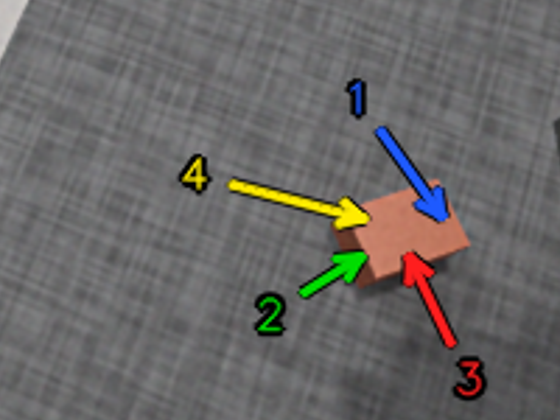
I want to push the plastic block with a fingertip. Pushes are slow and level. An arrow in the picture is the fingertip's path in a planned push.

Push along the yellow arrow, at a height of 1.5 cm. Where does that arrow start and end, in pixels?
From (232, 184) to (363, 218)

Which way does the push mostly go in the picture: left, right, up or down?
right

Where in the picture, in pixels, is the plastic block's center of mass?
(397, 234)

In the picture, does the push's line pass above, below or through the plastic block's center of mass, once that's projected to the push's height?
Through it

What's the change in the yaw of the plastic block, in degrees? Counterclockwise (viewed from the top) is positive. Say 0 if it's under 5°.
0
